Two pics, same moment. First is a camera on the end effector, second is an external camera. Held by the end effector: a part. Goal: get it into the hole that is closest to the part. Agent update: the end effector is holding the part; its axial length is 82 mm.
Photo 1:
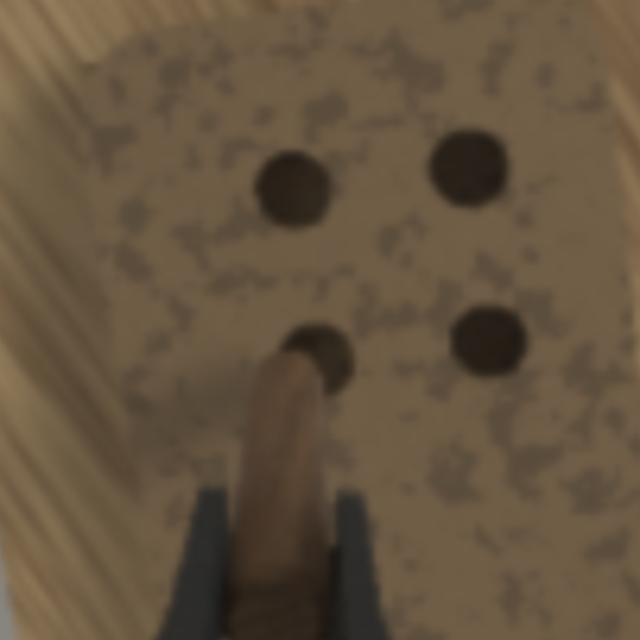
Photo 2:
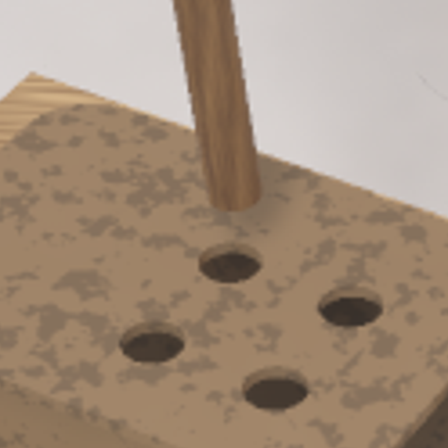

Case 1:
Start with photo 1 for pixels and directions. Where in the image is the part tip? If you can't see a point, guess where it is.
[286, 383]
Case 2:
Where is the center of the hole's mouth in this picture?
[316, 361]
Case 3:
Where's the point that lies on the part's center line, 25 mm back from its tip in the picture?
[284, 434]
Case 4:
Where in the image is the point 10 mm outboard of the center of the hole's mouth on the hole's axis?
[307, 377]
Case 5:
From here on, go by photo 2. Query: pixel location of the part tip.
[235, 197]
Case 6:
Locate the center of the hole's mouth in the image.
[230, 262]
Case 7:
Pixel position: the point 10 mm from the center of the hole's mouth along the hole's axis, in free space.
[227, 217]
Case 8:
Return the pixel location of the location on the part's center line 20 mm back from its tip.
[221, 112]
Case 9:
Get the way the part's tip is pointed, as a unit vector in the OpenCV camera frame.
[0.07, 0.73, 0.68]
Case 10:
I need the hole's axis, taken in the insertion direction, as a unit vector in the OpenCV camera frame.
[-0.01, 0.80, 0.60]
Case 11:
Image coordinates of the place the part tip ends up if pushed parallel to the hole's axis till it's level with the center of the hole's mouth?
[238, 254]
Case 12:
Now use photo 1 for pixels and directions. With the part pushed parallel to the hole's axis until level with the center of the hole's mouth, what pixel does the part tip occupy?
[298, 362]
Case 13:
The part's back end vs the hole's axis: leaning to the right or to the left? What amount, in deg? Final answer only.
right, 7 deg
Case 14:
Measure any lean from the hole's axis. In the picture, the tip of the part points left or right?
left
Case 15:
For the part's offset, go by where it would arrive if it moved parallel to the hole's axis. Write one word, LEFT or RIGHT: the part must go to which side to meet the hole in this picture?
RIGHT
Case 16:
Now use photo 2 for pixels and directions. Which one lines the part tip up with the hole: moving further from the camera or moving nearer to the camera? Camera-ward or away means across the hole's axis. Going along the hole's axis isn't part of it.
nearer
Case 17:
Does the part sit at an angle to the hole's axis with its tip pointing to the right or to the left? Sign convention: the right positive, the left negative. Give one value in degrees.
5
